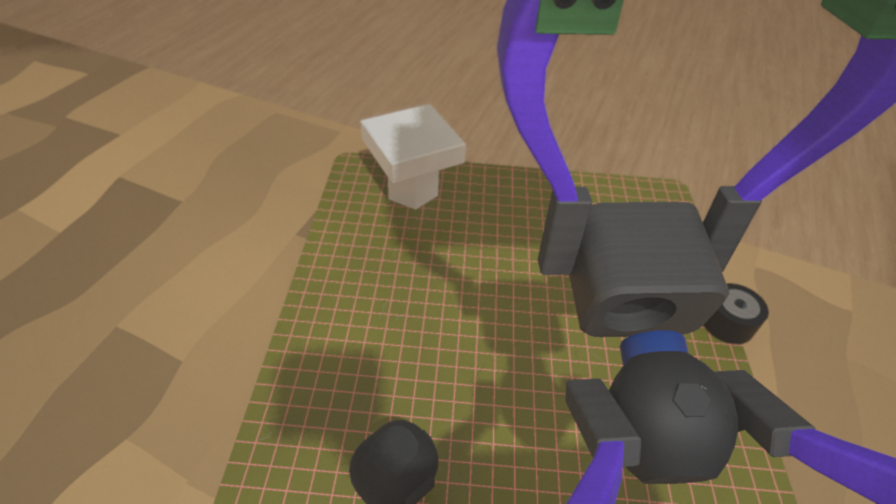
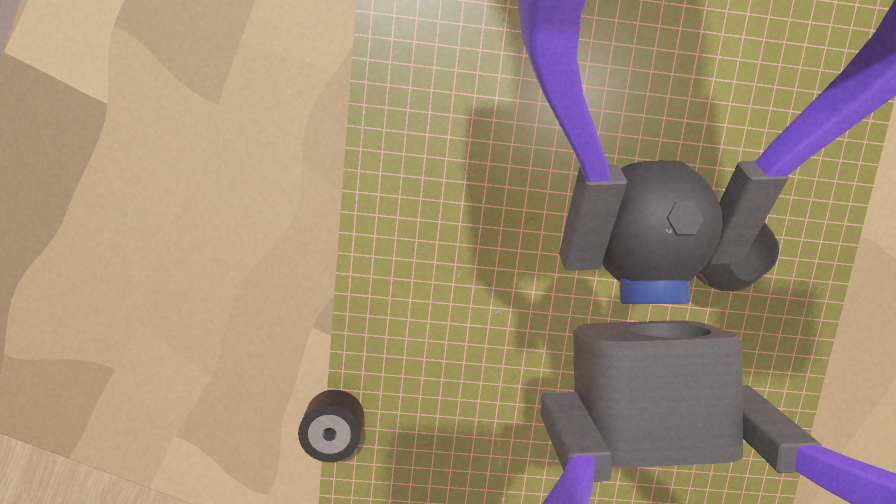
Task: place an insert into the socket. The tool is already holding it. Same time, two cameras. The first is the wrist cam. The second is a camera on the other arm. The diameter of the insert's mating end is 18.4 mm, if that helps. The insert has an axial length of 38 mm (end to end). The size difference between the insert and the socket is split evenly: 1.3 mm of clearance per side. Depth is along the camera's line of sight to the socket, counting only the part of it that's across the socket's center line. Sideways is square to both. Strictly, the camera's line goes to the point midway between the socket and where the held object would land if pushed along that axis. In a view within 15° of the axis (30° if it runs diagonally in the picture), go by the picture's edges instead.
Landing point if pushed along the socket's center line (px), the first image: (645, 319)
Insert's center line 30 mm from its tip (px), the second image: (650, 197)
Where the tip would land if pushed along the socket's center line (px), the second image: (654, 328)
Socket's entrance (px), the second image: (669, 330)
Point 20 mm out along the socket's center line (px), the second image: (668, 257)
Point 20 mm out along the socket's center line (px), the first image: (657, 379)
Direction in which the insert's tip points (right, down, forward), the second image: [0.01, 1.00, -0.08]
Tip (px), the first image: (651, 340)
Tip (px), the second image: (654, 303)
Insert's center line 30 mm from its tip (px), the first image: (672, 447)
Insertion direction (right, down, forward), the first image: [-0.05, -0.82, 0.57]
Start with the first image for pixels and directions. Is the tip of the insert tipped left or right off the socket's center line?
Right
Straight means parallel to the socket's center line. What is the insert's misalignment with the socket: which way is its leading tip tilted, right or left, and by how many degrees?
Right, 4 degrees
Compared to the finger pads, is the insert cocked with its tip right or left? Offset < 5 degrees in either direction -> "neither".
neither
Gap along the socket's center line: 7 mm
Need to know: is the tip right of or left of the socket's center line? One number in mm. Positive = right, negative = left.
1
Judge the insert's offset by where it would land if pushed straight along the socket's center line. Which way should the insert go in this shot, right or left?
It should go left.
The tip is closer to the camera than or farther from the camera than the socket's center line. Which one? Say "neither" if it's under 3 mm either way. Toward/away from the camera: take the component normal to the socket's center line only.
Farther
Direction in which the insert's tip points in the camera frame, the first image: [-0.02, -0.89, 0.46]
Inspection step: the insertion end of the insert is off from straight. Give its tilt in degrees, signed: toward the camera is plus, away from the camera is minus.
6°
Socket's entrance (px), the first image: (639, 315)
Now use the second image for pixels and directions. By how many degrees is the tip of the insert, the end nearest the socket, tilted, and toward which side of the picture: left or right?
2° to the right
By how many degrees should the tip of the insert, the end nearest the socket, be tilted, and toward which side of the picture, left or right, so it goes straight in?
2° to the left
